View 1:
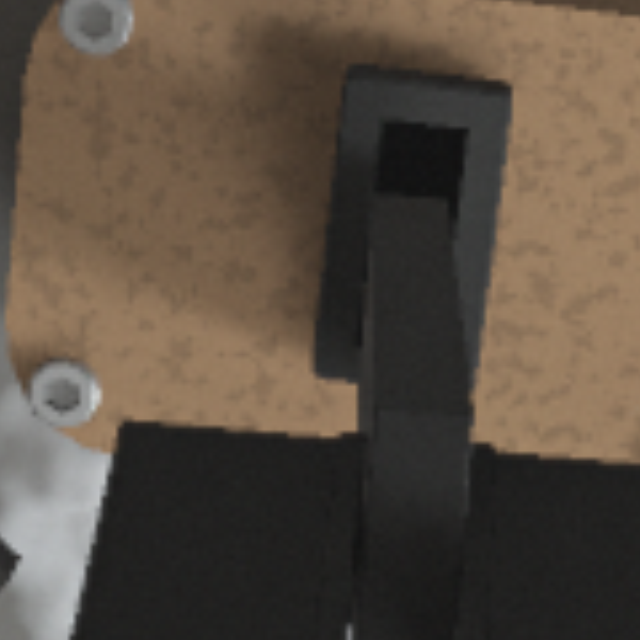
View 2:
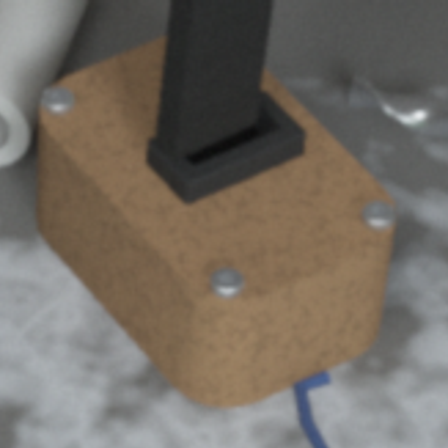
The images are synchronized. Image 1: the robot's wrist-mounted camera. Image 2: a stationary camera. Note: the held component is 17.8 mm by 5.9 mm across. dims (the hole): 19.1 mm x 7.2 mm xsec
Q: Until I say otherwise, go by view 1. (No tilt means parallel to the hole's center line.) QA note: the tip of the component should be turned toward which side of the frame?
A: Right

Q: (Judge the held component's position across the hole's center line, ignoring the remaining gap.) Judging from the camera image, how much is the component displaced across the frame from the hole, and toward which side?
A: 0.7 mm toward the left

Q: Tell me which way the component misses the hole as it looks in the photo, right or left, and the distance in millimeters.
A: Left, 0.7 millimeters

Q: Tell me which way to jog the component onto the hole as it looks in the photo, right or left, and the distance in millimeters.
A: Right, 0.7 millimeters

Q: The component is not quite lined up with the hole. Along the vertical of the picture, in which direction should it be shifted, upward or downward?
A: Upward
